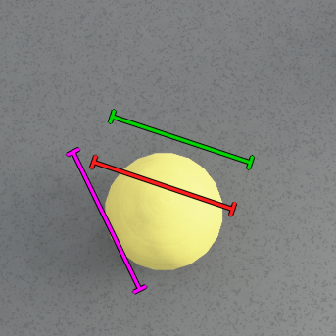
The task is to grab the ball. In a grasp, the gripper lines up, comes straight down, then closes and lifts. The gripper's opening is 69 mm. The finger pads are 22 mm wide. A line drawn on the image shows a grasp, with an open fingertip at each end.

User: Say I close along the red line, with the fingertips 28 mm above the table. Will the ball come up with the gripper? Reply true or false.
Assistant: true
